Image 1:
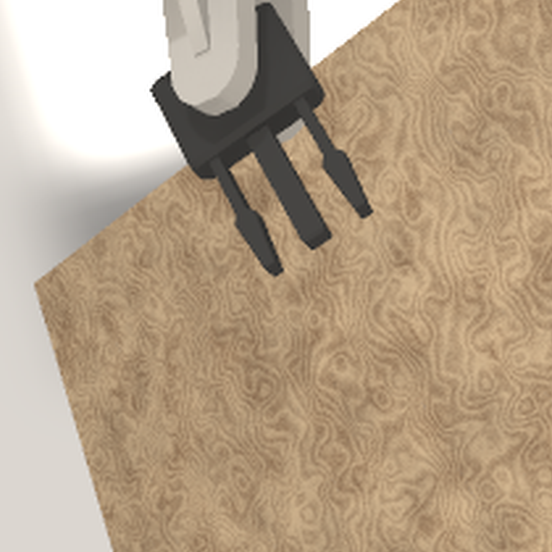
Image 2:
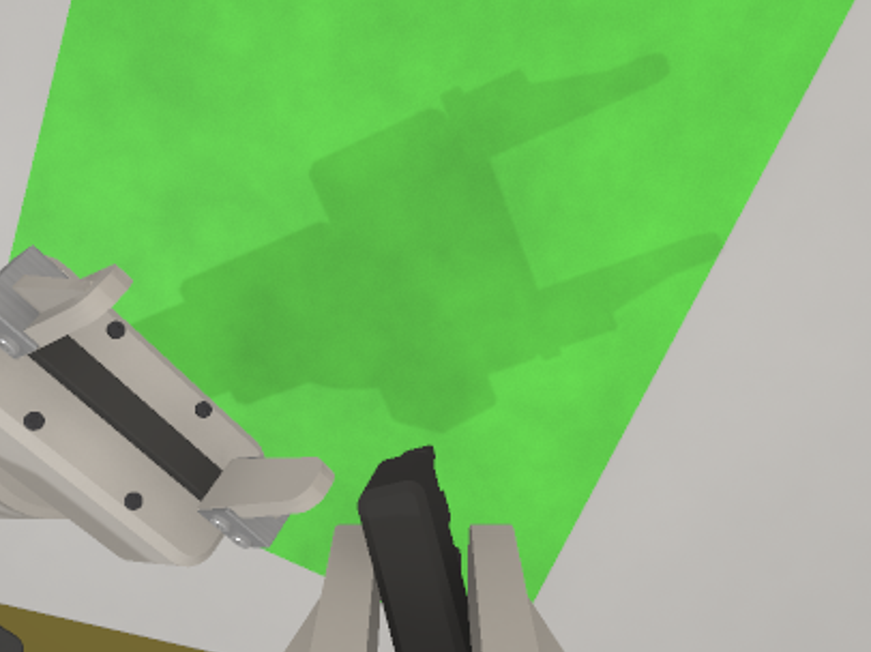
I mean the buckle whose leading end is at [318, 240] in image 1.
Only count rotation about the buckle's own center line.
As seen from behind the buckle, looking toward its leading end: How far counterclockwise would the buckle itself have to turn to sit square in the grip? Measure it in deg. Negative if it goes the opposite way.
-14.3
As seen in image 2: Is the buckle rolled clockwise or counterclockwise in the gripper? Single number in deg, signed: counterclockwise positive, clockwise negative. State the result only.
14.3
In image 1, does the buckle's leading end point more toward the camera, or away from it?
toward
